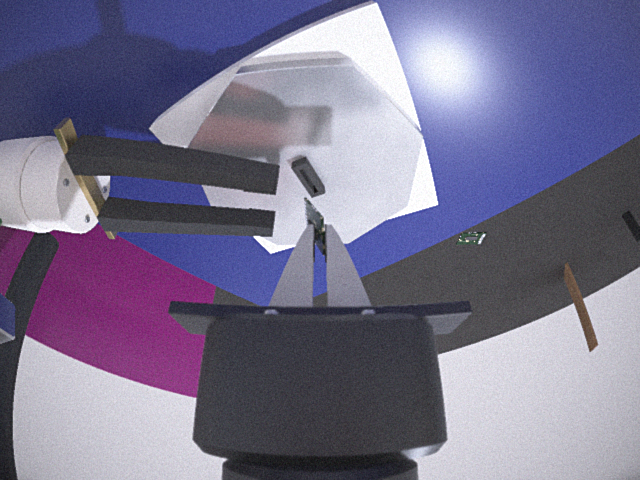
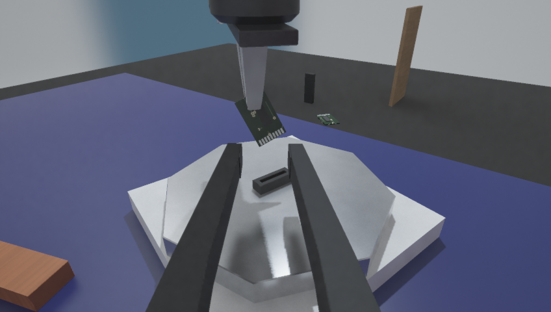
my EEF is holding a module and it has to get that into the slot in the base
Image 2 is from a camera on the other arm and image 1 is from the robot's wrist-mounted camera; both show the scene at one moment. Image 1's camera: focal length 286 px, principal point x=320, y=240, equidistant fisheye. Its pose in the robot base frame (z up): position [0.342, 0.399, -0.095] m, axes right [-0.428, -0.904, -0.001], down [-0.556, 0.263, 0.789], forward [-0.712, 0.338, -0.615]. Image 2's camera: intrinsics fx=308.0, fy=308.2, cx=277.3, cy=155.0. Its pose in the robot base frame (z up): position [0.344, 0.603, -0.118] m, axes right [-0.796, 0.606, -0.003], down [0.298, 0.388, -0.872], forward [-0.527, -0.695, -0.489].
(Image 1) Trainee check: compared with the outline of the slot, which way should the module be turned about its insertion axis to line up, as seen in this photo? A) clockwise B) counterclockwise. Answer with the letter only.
B

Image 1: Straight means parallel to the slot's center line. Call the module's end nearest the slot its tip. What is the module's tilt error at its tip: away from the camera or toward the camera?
The tip is off by 27° away from the camera.

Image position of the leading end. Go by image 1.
x=306, y=214

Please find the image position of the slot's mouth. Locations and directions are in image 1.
x=308, y=181

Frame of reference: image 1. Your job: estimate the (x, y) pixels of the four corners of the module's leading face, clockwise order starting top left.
x=303, y=197, x=306, y=197, x=309, y=229, x=306, y=230

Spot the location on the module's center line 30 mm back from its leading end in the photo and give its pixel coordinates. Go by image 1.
x=322, y=235

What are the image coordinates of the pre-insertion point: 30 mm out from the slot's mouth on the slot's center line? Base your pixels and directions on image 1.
x=307, y=215

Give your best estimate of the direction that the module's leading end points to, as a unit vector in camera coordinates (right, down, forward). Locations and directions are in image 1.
[-0.29, -0.42, 0.86]

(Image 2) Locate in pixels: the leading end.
x=272, y=139

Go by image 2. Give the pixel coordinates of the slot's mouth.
x=273, y=176

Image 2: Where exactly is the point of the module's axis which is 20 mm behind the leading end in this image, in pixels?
x=257, y=112

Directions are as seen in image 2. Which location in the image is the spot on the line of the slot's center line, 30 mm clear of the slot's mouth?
x=272, y=137

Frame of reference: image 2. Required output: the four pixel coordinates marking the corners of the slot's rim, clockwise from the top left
x=259, y=180, x=284, y=170, x=286, y=171, x=261, y=182

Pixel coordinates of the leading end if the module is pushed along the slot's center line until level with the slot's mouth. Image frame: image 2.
x=273, y=176

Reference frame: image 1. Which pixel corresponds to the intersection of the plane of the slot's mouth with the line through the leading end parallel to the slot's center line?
x=307, y=181
